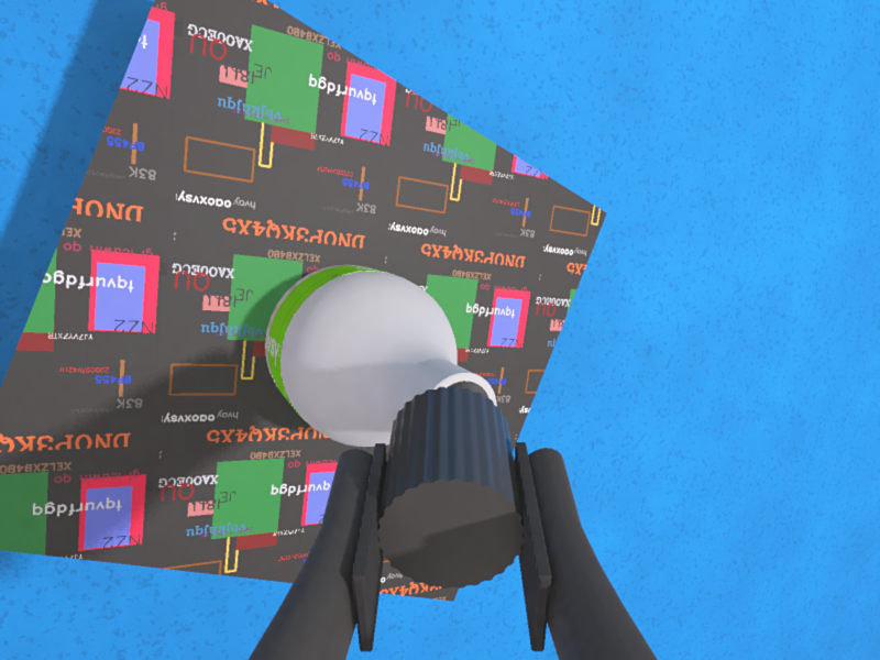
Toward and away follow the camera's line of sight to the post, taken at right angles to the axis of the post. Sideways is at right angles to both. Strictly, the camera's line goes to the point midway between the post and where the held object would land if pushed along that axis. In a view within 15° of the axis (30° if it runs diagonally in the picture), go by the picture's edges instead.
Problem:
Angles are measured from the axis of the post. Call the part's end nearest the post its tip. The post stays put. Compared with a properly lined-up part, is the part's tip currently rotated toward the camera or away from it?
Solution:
The tip is rotated 13.1° away from the camera.
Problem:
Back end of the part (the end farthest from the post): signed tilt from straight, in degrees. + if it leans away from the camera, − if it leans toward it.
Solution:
-13.1°
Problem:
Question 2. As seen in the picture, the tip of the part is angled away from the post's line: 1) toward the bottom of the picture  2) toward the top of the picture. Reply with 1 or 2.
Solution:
2
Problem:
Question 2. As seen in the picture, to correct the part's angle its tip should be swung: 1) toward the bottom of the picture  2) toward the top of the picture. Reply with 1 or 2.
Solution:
1
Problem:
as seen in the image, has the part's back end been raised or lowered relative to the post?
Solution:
it's been lowered.
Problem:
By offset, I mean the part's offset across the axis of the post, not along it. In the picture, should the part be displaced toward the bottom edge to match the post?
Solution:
No
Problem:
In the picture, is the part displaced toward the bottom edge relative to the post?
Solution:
Yes
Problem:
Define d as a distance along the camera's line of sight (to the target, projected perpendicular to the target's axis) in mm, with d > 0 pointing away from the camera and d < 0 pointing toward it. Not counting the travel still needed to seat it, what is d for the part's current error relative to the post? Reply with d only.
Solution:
-4.7
